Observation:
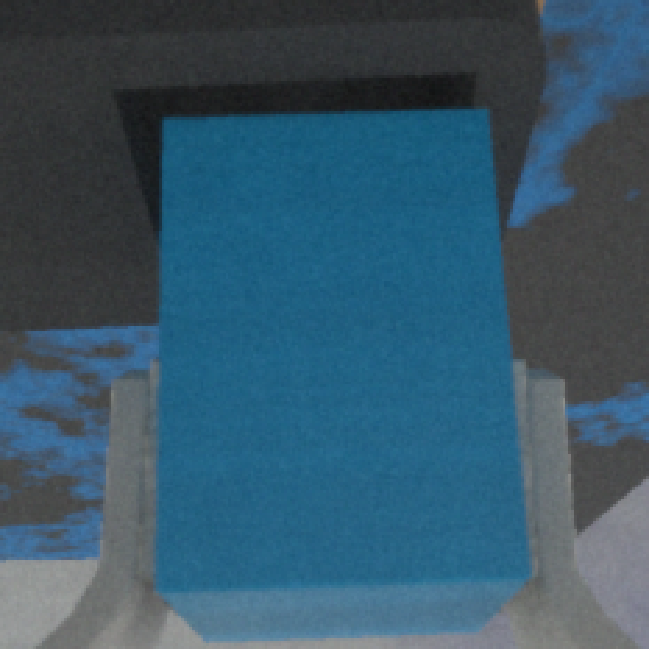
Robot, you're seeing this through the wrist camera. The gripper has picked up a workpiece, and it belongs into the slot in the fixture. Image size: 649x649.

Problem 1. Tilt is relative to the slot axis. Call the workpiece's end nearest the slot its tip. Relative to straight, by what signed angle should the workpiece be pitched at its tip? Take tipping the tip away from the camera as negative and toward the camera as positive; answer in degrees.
-3.6°

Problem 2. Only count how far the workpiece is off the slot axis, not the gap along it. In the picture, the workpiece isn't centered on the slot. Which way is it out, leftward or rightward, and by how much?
Rightward, 2.4 mm

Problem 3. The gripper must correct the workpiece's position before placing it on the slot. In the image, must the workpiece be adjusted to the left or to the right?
To the left

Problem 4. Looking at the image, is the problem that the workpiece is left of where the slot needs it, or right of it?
It's right of it.
